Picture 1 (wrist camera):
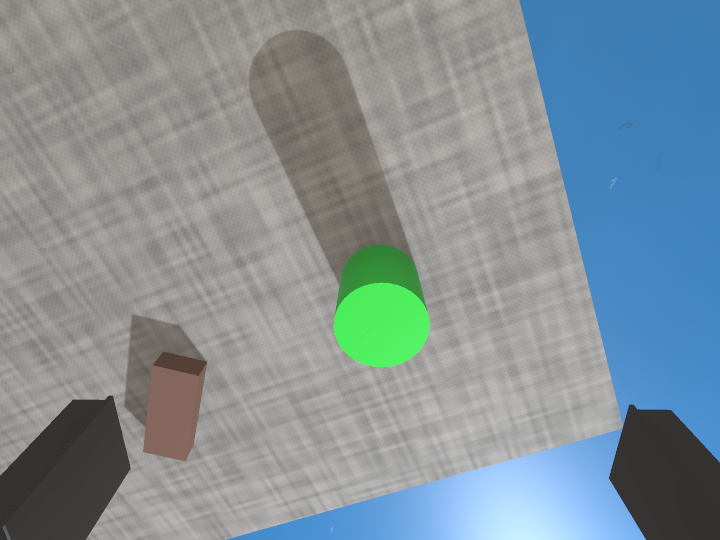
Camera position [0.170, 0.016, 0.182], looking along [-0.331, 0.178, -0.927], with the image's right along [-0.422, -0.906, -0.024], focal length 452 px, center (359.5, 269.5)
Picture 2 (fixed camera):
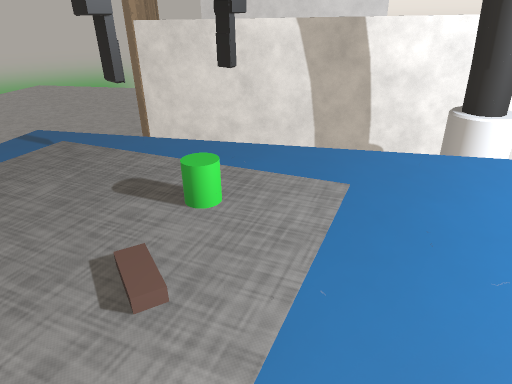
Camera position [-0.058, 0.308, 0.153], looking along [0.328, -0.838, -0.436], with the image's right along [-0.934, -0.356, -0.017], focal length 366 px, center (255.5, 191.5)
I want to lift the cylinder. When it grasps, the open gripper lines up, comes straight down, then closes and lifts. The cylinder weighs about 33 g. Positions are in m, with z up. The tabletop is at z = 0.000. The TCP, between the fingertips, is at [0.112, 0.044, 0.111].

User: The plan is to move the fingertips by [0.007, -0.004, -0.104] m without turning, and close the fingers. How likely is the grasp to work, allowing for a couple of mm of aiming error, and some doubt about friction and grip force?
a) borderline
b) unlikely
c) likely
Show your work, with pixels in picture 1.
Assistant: Open fingertips: [250, 236] and [492, 239]
Their height above the table: 0.007 m
Way in: clear.
The fingers overlap it by 0.033 m from their tips.
They meet a corner or a slope.
That's too steep for friction to hold.
Answer: b

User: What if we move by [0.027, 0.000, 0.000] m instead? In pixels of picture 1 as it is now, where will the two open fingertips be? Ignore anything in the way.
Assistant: [31, 322] and [581, 329]

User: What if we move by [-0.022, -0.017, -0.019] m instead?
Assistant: [270, 421] and [668, 428]

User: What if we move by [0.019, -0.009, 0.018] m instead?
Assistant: [31, 406] and [717, 418]
